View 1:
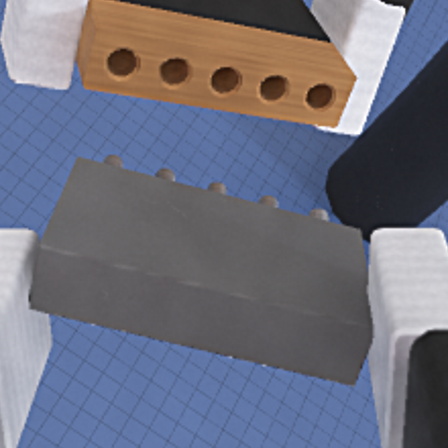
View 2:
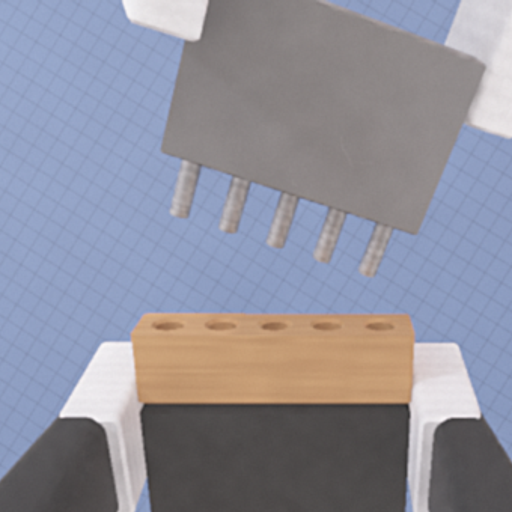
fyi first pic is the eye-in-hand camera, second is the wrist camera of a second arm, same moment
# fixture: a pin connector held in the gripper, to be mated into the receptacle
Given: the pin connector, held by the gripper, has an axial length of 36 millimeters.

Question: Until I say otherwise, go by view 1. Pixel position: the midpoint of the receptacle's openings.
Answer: (225, 81)
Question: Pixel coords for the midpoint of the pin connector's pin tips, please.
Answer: (216, 191)
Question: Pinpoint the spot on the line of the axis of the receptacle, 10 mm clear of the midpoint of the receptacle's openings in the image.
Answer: (242, 115)
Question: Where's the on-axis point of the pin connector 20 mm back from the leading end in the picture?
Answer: (209, 253)
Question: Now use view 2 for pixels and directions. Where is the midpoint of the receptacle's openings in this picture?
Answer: (274, 324)
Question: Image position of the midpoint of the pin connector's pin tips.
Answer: (274, 244)
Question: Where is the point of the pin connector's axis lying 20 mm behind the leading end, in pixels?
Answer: (312, 125)
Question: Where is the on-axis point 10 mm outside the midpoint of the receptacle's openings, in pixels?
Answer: (272, 260)
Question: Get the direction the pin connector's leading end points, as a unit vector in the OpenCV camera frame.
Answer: [-0.32, 0.83, 0.46]
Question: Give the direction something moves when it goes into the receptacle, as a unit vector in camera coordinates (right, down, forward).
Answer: [0.00, 0.92, 0.40]
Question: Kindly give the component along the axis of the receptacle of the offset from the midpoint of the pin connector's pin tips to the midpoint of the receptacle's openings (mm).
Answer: 8.9
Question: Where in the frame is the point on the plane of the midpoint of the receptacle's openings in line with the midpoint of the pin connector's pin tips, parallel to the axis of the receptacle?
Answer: (276, 295)
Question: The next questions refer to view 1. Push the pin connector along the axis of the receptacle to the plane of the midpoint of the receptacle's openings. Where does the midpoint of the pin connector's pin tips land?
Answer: (203, 159)
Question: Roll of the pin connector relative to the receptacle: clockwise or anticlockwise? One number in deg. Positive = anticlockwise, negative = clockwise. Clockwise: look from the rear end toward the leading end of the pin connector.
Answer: 2
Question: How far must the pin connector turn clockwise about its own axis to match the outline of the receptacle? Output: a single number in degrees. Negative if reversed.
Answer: 2
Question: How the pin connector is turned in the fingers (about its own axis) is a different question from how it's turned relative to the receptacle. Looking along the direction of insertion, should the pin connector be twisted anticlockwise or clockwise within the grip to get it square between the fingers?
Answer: anticlockwise
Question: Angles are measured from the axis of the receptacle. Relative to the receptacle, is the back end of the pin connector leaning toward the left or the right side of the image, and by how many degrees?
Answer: Toward the left side, 11 degrees
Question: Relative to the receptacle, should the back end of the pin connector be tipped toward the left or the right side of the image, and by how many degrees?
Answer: Toward the right side, 11 degrees
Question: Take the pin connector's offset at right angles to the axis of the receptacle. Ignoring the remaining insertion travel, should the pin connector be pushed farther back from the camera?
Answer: No.
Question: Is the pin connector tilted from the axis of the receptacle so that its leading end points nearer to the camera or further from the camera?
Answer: Further
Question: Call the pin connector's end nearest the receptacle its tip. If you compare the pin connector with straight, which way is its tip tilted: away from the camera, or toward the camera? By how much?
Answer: Away from the camera, 16 degrees
